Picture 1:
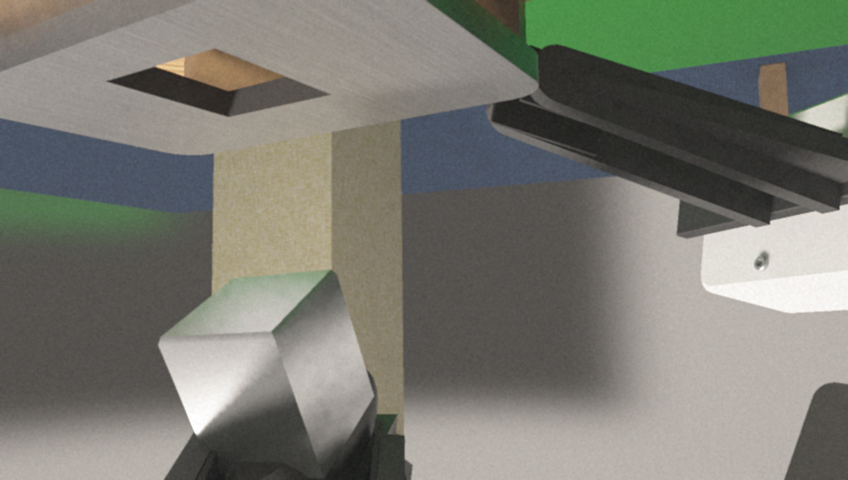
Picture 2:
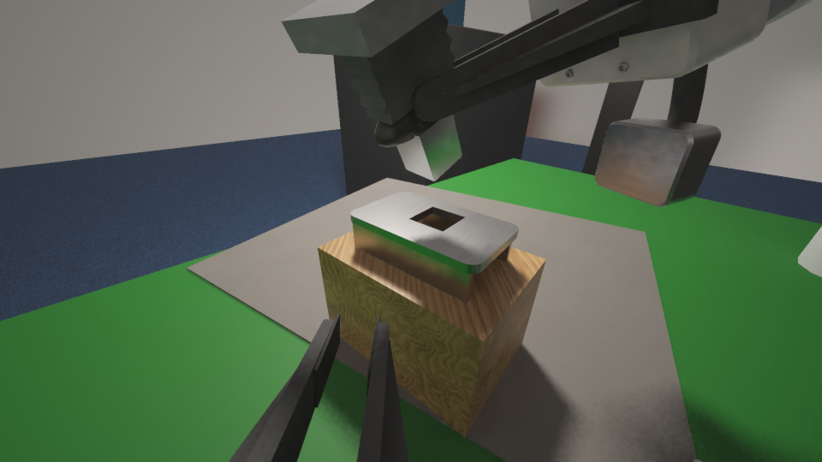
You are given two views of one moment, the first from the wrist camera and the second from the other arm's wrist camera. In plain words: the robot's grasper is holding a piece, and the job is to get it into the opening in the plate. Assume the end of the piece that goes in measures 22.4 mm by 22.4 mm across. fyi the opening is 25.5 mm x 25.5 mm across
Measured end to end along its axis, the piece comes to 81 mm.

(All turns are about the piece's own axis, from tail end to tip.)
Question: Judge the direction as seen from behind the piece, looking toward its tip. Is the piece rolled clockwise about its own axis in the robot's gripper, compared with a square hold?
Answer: No
